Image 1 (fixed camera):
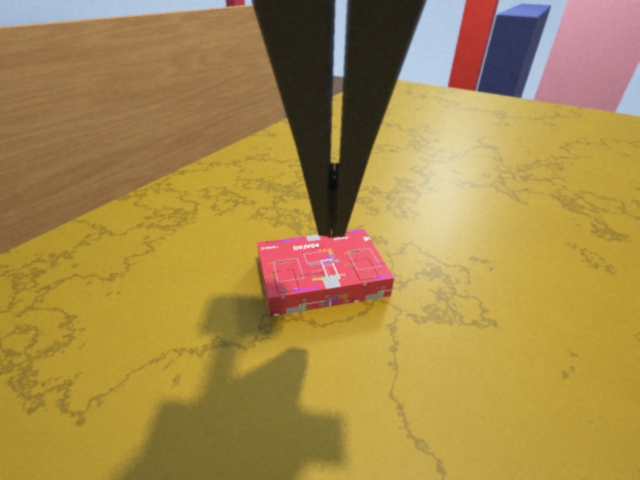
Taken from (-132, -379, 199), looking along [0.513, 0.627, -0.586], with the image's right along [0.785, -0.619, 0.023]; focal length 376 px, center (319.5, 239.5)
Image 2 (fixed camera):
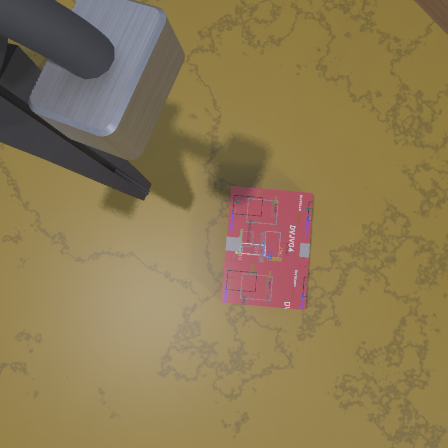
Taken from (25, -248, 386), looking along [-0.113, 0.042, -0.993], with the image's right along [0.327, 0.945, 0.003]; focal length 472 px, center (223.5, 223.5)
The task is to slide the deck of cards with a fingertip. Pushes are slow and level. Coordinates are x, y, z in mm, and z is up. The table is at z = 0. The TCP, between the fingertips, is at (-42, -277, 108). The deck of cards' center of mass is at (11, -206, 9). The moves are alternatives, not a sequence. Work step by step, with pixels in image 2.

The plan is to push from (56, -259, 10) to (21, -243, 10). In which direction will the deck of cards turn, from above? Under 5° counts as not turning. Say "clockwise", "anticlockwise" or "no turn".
Center of mass: (266, 247)
Path: (222, 323) to (226, 273)
Looking along the push, its line passes 30 mm left of the center of mass.
Pushing on the left turns it clockwise.
Answer: clockwise

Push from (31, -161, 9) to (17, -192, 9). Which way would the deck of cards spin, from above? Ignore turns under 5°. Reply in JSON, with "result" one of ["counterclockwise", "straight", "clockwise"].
Center of mass: (266, 247)
Path: (328, 252) to (286, 248)
The line of the push goes through the center of mass.
That leaves almost no lever to turn it.
Answer: {"result": "straight"}

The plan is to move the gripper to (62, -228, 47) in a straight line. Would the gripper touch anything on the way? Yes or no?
Path of the gripper's tip: (141, 190) to (267, 321)
Height above the table: 108 mm to 47 mm
Nothing is in the way.
Answer: No
